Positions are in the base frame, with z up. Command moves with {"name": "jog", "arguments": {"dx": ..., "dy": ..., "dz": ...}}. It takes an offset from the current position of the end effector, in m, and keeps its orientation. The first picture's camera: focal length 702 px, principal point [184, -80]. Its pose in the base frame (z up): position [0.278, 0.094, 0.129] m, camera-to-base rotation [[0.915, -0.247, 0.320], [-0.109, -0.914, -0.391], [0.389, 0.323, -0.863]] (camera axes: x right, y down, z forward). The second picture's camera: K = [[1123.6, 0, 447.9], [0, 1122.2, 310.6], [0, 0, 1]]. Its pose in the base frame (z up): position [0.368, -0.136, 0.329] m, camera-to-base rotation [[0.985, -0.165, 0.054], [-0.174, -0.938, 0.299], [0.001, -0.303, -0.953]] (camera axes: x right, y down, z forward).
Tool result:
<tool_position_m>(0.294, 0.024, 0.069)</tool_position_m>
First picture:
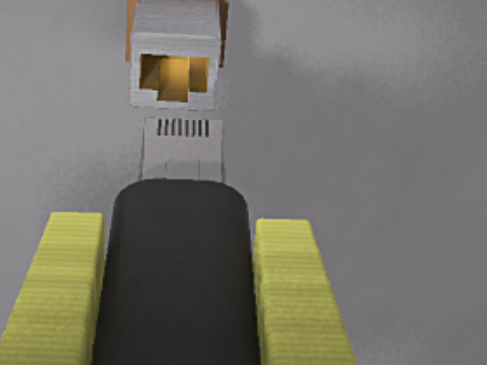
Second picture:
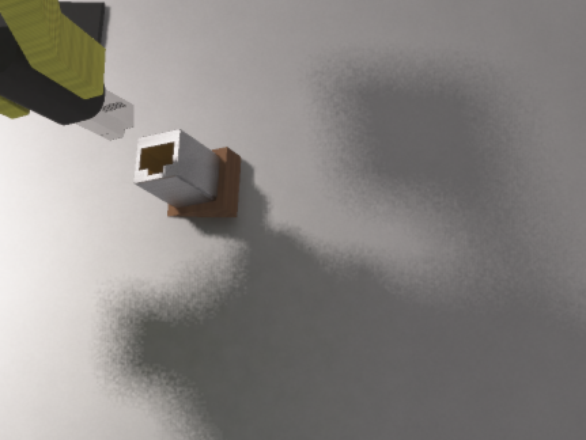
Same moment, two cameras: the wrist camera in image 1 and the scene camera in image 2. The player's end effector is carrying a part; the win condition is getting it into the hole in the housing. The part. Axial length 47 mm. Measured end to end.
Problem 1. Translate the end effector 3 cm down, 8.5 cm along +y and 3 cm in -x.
{"name": "jog", "arguments": {"dx": -0.030, "dy": 0.085, "dz": -0.030}}
